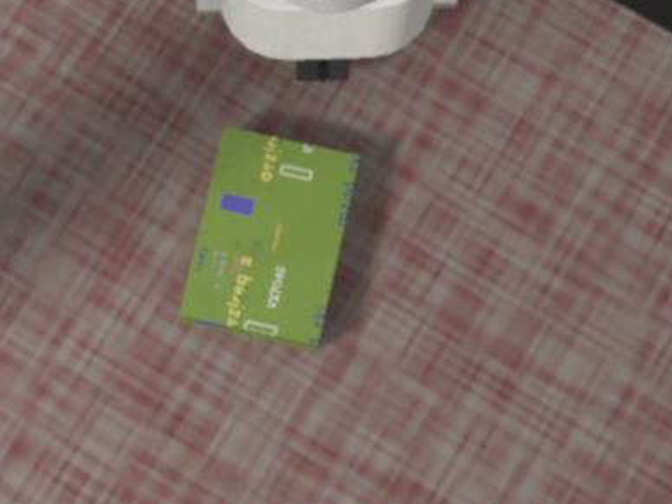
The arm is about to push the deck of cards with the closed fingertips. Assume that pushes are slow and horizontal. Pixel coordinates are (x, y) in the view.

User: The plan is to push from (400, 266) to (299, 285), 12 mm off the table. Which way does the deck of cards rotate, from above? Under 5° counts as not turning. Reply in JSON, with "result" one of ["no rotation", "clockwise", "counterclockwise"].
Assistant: {"result": "clockwise"}
